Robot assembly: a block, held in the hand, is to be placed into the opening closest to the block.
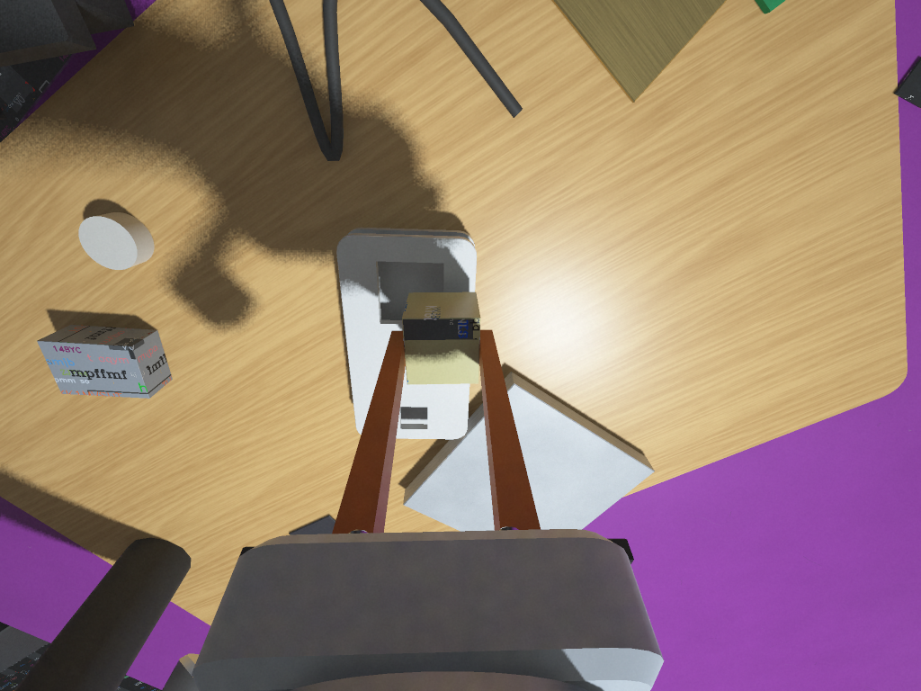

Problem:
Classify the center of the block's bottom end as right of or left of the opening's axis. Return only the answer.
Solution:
Right
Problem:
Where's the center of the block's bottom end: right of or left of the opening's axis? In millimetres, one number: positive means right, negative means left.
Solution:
18.9
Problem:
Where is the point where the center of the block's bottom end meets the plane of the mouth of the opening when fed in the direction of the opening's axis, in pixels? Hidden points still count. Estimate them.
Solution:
(443, 316)
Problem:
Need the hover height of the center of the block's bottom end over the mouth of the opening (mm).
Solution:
8.9 mm
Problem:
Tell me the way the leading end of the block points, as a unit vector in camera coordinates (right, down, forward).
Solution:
[-0.02, -0.46, 0.89]
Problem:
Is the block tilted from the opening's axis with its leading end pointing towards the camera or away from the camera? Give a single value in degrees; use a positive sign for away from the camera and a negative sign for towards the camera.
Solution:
0
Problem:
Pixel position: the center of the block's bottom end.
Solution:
(443, 322)
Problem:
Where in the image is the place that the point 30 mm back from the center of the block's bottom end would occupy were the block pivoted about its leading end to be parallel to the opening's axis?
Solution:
(442, 349)
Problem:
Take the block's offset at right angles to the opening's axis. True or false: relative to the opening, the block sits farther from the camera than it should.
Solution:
True
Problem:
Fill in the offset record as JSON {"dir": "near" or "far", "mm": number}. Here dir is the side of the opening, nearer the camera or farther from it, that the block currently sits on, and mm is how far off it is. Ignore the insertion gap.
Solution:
{"dir": "far", "mm": 9.3}
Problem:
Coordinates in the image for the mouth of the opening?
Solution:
(410, 294)
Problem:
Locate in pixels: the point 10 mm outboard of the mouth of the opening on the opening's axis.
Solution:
(409, 301)
